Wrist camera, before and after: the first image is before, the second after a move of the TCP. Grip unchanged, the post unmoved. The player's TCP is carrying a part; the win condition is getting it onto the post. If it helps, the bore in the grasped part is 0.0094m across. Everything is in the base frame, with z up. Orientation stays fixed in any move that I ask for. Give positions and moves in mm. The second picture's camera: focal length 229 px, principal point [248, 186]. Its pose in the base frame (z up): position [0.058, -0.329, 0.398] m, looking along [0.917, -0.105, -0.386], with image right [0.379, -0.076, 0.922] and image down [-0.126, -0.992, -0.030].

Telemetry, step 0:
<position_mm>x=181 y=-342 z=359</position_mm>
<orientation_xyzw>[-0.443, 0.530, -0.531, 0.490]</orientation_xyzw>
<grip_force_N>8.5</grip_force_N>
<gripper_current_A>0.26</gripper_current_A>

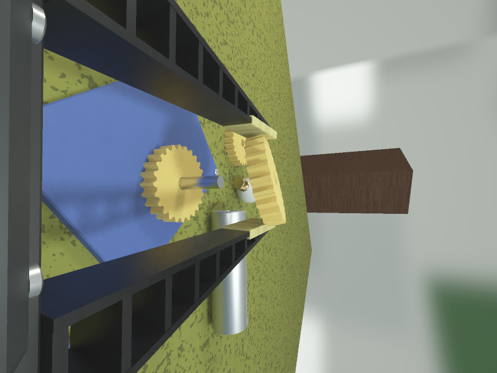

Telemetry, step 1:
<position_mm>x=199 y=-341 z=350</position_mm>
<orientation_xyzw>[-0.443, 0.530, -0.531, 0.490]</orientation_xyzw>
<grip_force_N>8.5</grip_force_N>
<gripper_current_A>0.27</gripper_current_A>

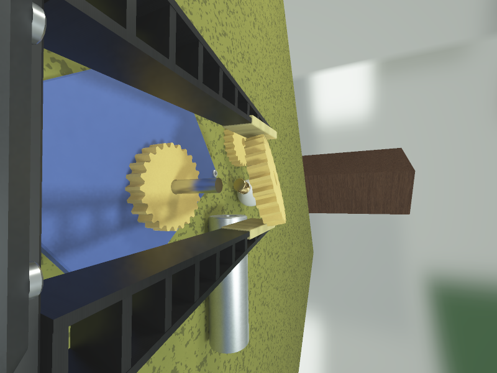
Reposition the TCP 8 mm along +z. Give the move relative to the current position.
x=0 y=0 z=8
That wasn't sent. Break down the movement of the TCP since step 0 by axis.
x=18 y=1 z=-9
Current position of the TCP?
x=199 y=-341 z=350
